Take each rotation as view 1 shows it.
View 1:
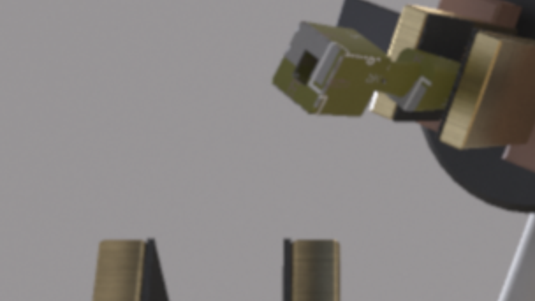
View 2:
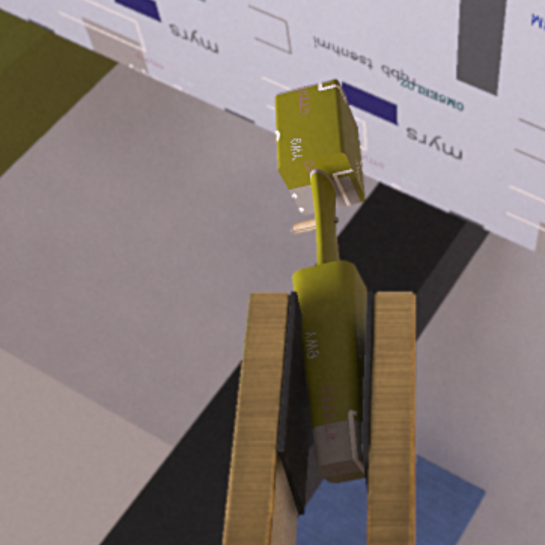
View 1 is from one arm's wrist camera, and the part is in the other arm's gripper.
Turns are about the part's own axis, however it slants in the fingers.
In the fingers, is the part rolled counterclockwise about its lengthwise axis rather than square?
no

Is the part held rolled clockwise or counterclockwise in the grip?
clockwise

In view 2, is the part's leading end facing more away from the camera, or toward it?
away
